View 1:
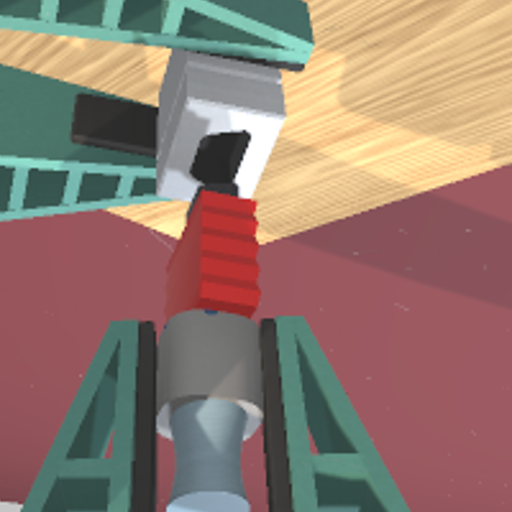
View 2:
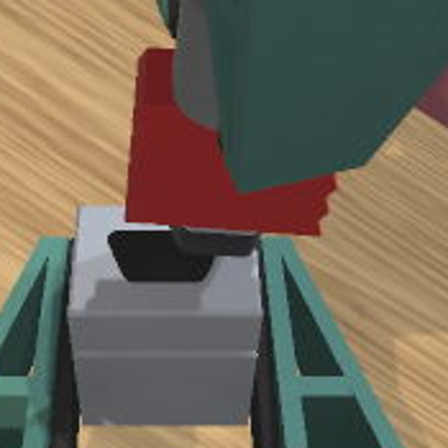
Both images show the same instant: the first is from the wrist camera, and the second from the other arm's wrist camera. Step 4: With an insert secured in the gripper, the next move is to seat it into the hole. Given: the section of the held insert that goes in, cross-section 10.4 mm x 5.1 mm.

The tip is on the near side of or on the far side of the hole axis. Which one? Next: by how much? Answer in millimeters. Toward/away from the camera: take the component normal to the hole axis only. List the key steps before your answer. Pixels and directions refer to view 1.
View 1: tip at [209, 202], hole at [218, 159]
View 2: tip at [215, 234], hole at [164, 255]
Let g be the gap along the axis, d the offset away from view 1's camera, and s the offset to the right in view 1
s ≈ -1.3 mm
In view 1 it looks 5.7 mm out along the axis: 0.69 g + 0.72 d + 0.01 s = 5.7
In view 2 it looks 4.8 mm across the axis (right is positive): 0.96 d - 0.28 s = 4.8
Solving: g = 3.5 mm, d = 4.6 mm
Final answer: Far side, 4.6 mm
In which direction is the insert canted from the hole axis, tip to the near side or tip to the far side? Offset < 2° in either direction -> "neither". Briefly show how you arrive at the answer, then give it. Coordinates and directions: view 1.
Tip at [209, 202]
30 mm back along its center line: [208, 412]
If it were straight, that would be at [215, 401]
The difference has a component of 11.5 px to the far side
At about 4.83 px/mm, that's 11.5 / 4.83 = 2.4 mm
Its rear end leans asin(2.4 / 30) = 5° that way, so its tip points to the near side
Final answer: Near side
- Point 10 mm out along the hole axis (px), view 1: [220, 215]
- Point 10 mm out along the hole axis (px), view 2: [164, 191]
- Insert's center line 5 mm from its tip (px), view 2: [221, 202]
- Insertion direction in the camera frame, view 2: [0.00, 0.73, 0.68]
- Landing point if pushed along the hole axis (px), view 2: [213, 255]
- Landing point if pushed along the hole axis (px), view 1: [209, 184]
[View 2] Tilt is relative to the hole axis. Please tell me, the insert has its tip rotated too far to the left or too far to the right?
Too far to the left.
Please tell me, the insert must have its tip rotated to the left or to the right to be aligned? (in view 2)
To the right.
